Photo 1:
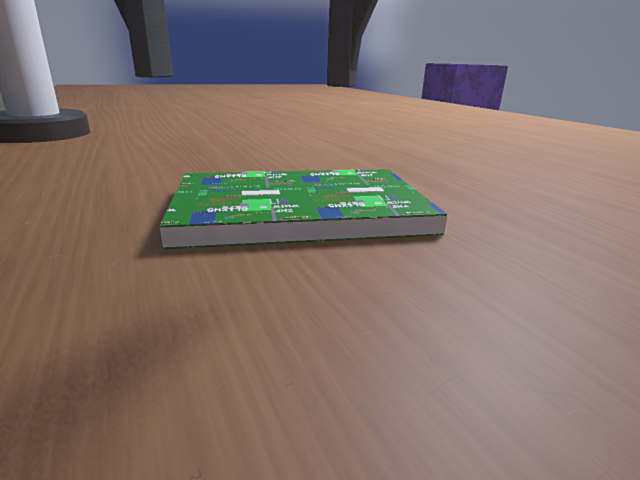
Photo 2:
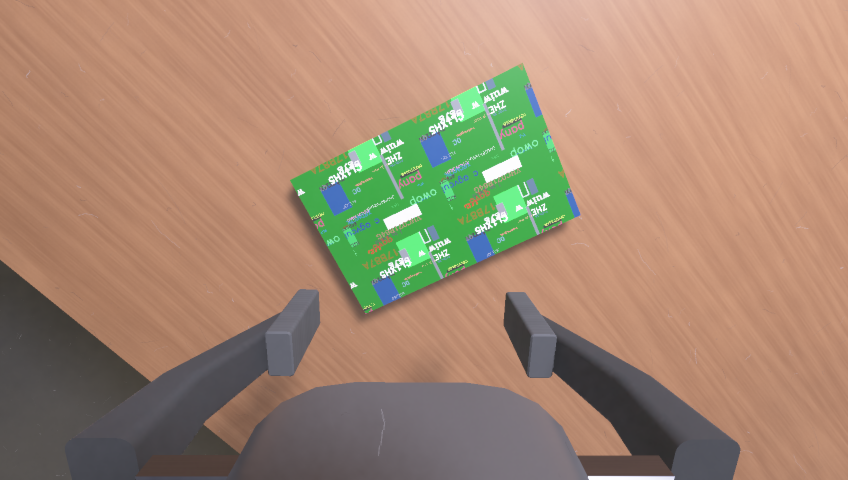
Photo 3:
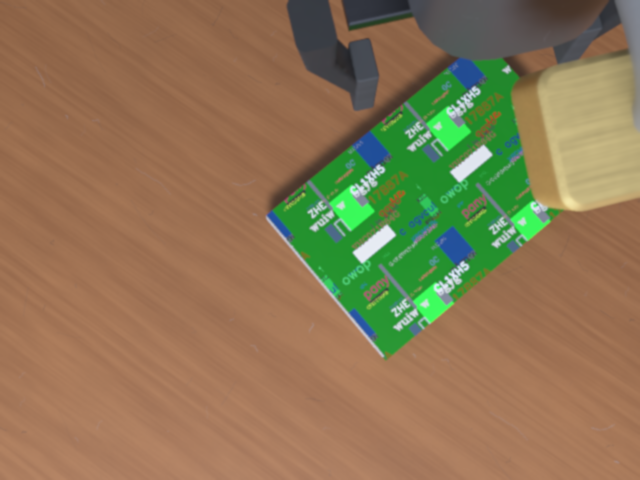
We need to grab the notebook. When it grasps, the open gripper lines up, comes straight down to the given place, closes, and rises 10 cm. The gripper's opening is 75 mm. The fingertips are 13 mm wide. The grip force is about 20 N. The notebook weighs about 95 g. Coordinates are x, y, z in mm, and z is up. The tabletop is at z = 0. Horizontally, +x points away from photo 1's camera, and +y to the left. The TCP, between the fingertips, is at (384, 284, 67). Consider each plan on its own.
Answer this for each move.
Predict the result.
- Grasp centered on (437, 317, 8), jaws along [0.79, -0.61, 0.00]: It slips out as the fingers close.
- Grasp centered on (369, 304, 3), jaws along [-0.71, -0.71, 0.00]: It slips out as the fingers close.
